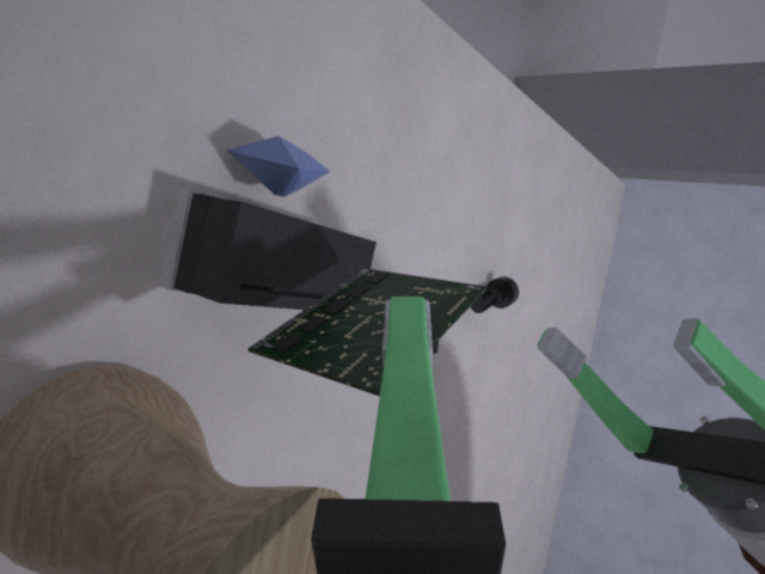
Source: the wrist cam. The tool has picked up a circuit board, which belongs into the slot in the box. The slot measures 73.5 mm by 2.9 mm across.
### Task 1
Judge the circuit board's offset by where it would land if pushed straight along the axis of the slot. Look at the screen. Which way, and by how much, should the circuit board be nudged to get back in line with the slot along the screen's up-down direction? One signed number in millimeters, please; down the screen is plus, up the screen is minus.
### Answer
-3.3 mm

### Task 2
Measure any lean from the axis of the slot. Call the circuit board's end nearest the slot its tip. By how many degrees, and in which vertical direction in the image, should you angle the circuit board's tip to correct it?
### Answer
3° up

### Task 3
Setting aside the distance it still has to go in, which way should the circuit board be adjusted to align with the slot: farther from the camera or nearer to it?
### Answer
Farther

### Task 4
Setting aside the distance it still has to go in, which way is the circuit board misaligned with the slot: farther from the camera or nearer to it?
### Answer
Nearer

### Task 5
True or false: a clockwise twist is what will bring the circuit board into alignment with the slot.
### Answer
True
